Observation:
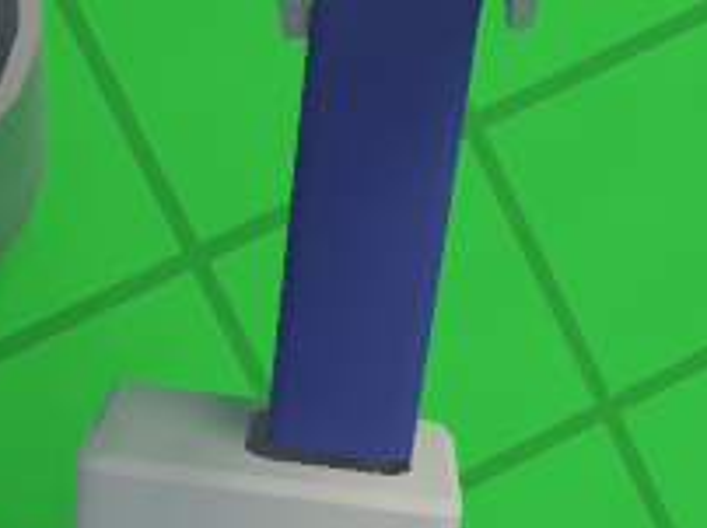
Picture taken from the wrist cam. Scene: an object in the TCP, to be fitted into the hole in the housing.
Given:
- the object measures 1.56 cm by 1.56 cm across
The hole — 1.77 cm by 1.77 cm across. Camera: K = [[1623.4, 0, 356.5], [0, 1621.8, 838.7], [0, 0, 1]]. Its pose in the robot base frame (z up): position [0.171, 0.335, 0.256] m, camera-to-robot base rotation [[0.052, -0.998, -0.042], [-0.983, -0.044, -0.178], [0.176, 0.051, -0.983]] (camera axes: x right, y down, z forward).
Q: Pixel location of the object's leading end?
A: [339, 430]

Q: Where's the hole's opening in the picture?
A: [329, 440]

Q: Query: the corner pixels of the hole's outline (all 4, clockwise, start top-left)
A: [253, 406], [409, 426], [412, 478], [242, 456]

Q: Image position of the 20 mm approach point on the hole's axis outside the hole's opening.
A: [354, 250]

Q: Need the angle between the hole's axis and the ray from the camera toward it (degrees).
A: 72

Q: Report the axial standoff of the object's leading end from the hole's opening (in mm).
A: 1.3

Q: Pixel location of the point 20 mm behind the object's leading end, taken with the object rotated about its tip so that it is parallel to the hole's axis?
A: [364, 238]

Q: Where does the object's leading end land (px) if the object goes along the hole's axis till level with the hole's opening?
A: [338, 442]

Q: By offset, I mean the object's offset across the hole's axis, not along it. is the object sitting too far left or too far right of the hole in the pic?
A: too far right

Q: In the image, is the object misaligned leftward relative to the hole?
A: No

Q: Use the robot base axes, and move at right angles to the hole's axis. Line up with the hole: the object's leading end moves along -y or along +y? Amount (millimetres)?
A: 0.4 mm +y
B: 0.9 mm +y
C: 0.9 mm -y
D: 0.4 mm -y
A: B

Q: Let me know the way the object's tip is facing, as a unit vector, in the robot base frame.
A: [-0.87, 0.00, -0.49]

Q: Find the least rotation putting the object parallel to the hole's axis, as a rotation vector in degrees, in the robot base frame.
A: [0, 0, 0]

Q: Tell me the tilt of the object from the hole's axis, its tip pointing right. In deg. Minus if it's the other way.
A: 0

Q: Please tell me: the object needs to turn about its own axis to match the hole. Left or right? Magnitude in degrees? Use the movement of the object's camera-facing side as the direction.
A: 0°

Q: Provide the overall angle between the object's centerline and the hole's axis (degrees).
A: 0
